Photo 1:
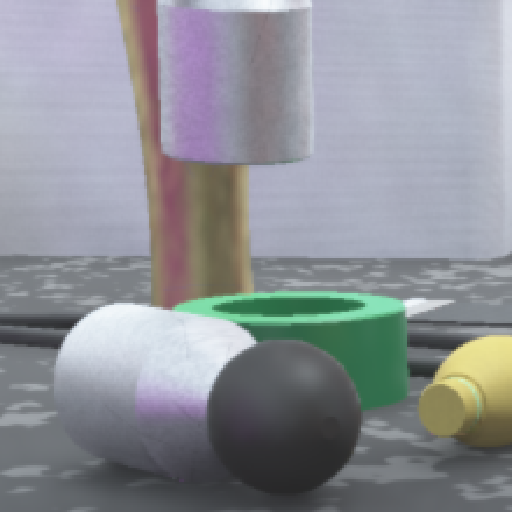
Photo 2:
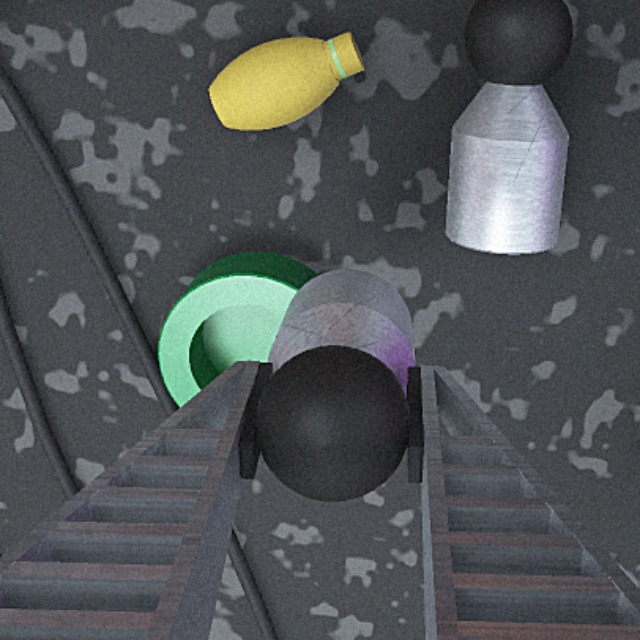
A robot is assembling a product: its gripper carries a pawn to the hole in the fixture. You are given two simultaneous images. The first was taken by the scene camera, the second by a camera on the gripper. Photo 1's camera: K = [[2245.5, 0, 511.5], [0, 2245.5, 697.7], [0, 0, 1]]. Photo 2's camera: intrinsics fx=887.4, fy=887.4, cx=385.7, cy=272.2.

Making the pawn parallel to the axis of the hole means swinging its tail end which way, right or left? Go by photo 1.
Left
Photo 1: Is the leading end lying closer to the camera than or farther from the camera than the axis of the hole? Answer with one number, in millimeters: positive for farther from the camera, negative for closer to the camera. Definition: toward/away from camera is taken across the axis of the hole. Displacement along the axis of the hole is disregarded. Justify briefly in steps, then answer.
Photo 1: leading end at (237,154), hole at (289,305)
Photo 2: leading end at (348,331), hole at (249,361)
Let g be the gap along the axis, d the offset away from photo 1's camera, and s the offset to the right in photo 1
s ≈ -7.0 mm
In photo 1 it looks 21.8 mm out along the axis: 0.99 g + 0.12 d = 21.8
In photo 2 it looks -11.0 mm out along the axis: 0.45 g + 0.87 d - 0.2 s = -11.0
Solving: g = 25.3 mm, d = -27.4 mm
Answer: -27.4
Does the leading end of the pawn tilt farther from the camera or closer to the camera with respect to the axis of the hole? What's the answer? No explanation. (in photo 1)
Farther
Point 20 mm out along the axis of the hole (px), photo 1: (284,178)
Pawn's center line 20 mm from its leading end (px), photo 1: (235,10)
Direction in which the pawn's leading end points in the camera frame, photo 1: [-0.03, 0.92, 0.38]
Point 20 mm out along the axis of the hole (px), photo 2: (229,407)
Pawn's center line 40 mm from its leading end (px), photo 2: (333,427)
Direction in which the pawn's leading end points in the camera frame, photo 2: [0.00, -0.24, 0.97]
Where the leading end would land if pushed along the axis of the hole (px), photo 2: (358,280)
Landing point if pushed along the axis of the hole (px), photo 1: (244,330)
